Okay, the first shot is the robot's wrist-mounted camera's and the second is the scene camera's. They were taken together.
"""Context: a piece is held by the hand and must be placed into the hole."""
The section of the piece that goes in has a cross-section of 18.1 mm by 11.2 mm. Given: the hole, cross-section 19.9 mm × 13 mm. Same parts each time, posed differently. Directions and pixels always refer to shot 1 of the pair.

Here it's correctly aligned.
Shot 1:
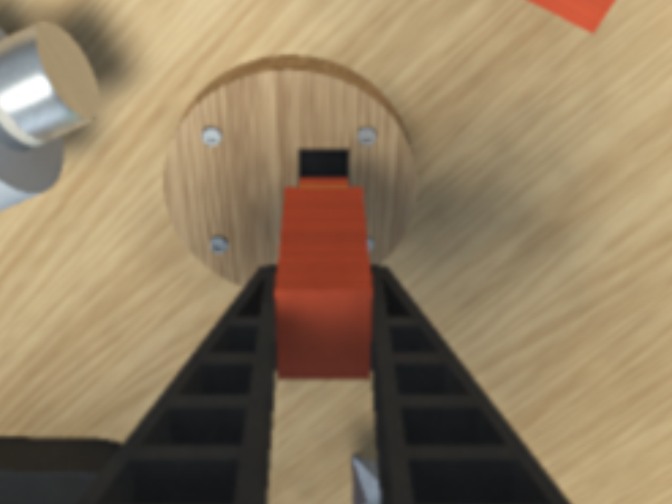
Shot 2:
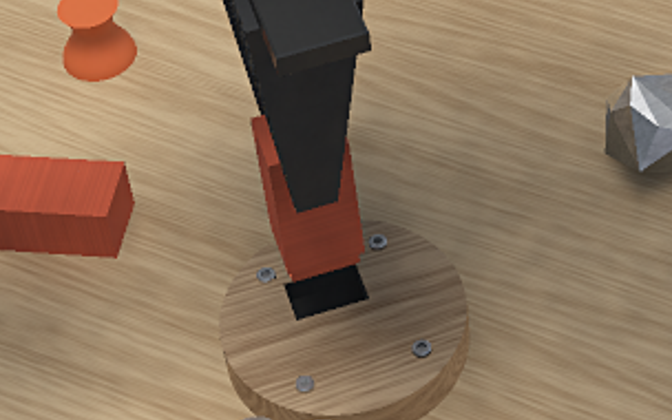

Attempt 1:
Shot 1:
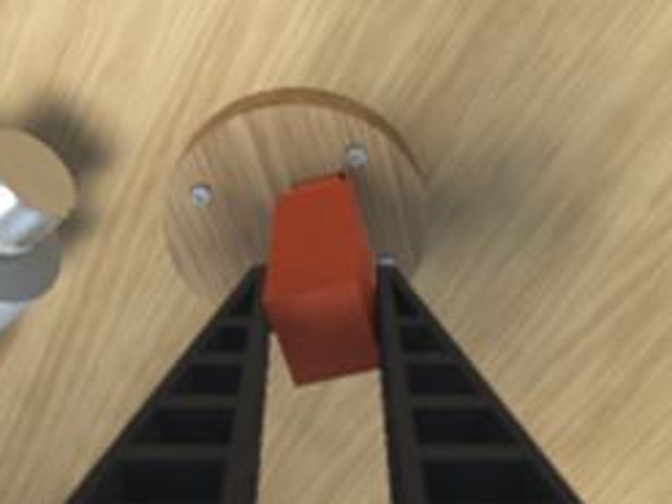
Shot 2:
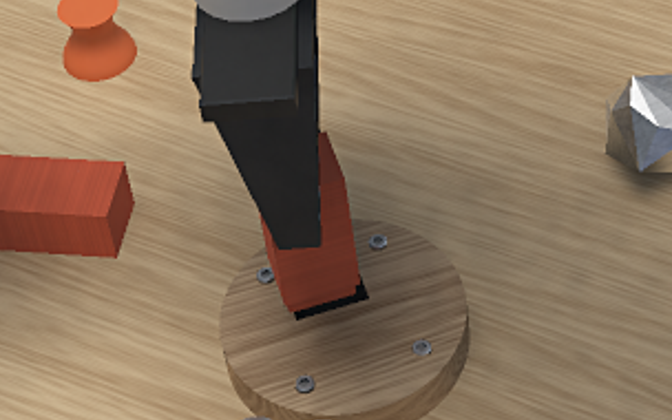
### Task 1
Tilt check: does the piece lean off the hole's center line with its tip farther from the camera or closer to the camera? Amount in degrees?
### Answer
0°
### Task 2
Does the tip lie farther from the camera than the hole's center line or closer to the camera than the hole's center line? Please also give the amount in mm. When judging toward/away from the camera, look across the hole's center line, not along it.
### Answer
Closer, 2.2 mm
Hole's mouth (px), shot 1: (327, 213)
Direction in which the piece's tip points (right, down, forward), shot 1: [0.00, -0.42, 0.91]

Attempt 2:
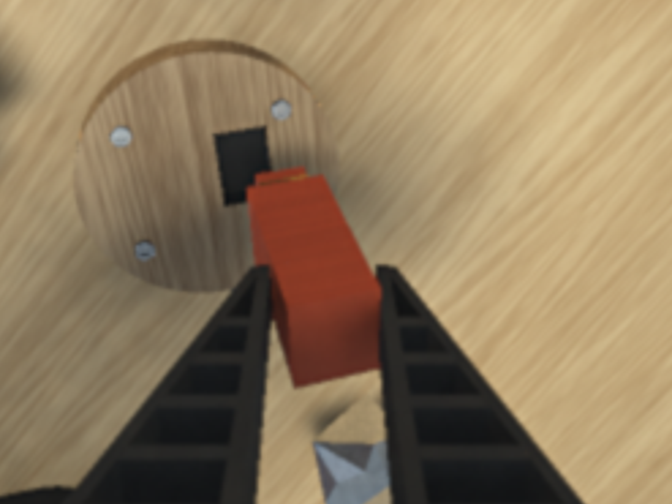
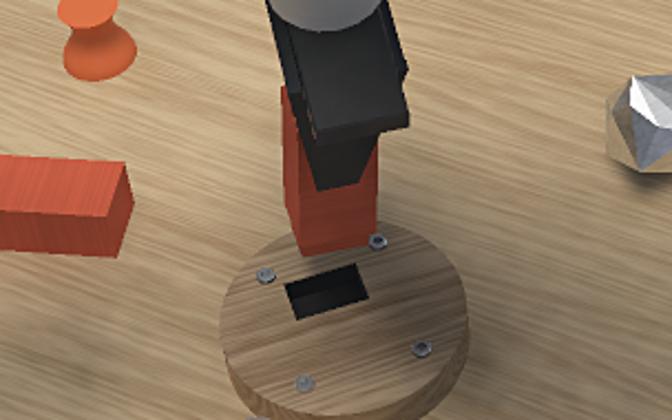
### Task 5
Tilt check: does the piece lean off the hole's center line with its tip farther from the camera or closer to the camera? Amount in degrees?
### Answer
Closer, 7°
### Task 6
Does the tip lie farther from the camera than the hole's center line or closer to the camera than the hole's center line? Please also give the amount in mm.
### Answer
Farther, 5.5 mm
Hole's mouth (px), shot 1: (244, 166)
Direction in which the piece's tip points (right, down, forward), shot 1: [-0.26, -0.49, 0.83]
